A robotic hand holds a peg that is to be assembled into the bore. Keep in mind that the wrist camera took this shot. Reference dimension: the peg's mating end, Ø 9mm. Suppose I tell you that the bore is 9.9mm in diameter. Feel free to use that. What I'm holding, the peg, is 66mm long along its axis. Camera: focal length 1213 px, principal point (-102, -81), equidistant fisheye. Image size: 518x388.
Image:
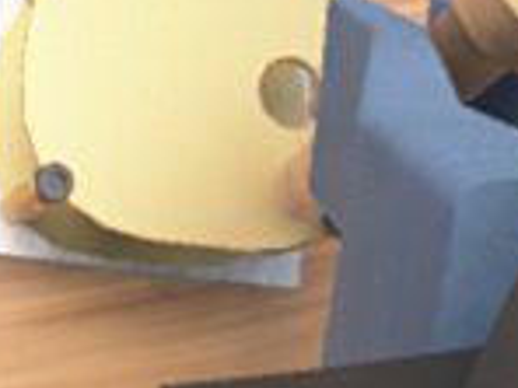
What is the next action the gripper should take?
Swing the peg's back end 9° toward the bottom of the picture, pivoting on its tip. Shift the peg 13 mm toward the top of the picture and 5 mm away from the viewer. Then guide it straight in.
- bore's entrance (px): (292, 92)
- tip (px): (301, 189)
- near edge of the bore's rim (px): (264, 105)
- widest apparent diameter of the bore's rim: 70 px
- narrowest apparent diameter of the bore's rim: 62 px
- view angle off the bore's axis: 28°
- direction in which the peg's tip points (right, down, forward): [-0.09, 0.50, 0.86]
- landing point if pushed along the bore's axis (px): (299, 190)
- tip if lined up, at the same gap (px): (295, 91)
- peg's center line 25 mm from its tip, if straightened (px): (390, 154)
